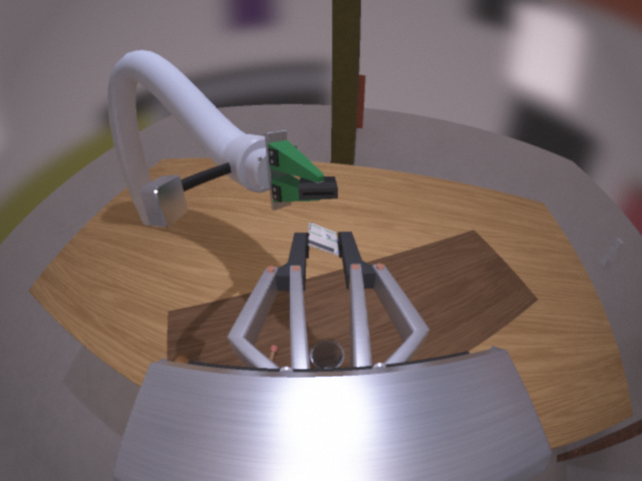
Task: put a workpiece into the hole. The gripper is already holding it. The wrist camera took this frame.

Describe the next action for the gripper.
Twist the workpiece 25° counterclockwise, as seen from its back end. Move the workpiece 1.6 mm left and 27.1 mm closer to the camera. Then slide it straight in.

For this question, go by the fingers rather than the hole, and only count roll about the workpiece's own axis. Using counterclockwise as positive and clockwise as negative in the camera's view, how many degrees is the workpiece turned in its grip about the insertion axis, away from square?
-25°

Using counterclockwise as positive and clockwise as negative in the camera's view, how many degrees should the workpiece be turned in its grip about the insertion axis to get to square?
+25°
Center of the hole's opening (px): (318, 193)
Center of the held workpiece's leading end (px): (322, 228)
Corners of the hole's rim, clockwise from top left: (302, 192), (333, 192), (333, 195), (303, 195)
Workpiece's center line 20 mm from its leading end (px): (323, 241)
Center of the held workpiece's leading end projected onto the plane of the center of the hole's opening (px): (322, 223)
